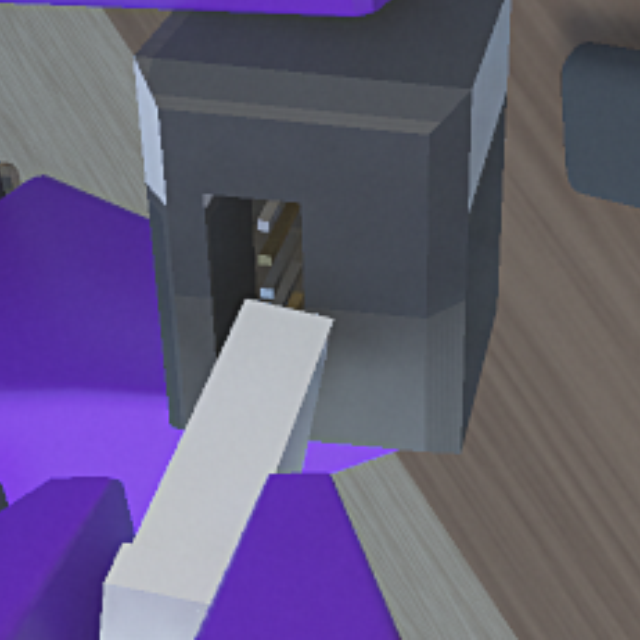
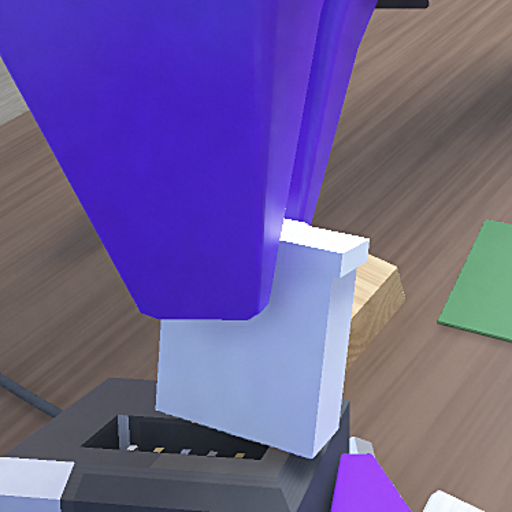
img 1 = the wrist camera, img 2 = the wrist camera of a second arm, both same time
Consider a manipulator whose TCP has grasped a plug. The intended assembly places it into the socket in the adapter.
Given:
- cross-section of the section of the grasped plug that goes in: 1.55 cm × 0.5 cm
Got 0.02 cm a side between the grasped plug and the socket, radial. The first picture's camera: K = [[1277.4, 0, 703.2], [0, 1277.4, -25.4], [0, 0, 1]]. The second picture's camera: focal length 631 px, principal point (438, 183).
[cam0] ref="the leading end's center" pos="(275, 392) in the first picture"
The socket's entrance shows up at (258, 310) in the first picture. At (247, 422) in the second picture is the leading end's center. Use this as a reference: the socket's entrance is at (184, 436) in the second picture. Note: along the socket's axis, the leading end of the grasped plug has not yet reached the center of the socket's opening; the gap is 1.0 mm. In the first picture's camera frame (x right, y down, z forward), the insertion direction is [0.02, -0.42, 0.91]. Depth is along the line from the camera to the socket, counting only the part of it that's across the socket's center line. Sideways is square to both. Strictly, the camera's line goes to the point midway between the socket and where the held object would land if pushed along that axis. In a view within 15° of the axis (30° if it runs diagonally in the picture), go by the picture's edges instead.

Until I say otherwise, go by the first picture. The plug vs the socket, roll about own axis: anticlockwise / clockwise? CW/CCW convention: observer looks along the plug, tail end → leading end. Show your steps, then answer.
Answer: Across its leading end, its midline runs from (234, 382) to (317, 401)
Matched to the socket, that would run from (234, 388) to (317, 396)
So it's rolled about 11° clockwise
Answer: Clockwise
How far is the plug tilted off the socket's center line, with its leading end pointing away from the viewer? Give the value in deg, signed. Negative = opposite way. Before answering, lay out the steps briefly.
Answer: Leading end at (275, 392)
10 mm back along its center line: (215, 541)
If it were straight, that would be at (215, 527)
The difference has a component of 14.4 px away from the viewer
At about 13.21 px/mm, that's 14.4 / 13.21 = 1.1 mm
Its tail end leans asin(1.1 / 10) = 6° that way, so its leading end points toward the viewer
Answer: -6
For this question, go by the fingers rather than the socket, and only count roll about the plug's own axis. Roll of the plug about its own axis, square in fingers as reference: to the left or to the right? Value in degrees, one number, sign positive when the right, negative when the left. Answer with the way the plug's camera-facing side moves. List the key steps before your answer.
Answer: Across its leading end, its midline runs from (234, 382) to (317, 401)
Square in the fingers, that would run from (234, 390) to (317, 393)
So it's rolled about 16° to the right
Answer: 16
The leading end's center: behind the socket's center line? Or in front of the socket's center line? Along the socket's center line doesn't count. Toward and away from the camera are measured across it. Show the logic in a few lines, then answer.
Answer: The first picture: leading end at (275, 392), socket at (258, 310)
The second picture: leading end at (247, 422), socket at (184, 436)
Let g be the gap along the axis, d the offset away from the first picture's camera, and s the offset to the right in the first picture
s ≈ 3.0 mm
In the first picture it looks 3.9 mm out along the axis: 0.69 g + 0.72 d - 0.02 s = 3.9
In the second picture it looks 0.2 mm out along the axis: 0.88 g - 0.36 d + 0.31 s = 0.2
Solving: g = 1.0 mm, d = 4.5 mm
Answer: Behind
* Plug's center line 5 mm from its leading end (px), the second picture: (251, 370)
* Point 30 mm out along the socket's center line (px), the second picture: (170, 94)
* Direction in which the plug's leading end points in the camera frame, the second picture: [-0.13, 0.98, 0.16]
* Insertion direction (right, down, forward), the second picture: [-0.02, 0.99, 0.14]
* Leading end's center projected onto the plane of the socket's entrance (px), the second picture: (247, 433)
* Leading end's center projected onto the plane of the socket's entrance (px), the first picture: (281, 380)
